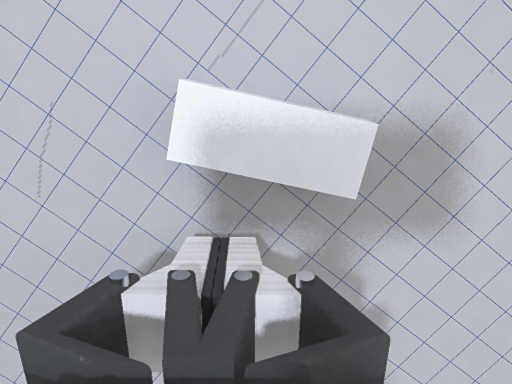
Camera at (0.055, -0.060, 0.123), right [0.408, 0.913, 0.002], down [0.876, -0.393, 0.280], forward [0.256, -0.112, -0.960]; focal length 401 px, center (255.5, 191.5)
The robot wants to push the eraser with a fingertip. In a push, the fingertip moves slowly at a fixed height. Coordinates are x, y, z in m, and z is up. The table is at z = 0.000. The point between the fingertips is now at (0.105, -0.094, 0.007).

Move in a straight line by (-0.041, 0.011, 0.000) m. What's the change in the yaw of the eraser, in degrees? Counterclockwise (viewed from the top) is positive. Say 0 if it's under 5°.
-36

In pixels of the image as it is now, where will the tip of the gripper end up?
(194, 138)

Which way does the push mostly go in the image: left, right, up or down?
up

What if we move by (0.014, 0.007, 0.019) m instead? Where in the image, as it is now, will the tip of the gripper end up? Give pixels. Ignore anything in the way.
(261, 335)

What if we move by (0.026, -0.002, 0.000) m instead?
(249, 336)
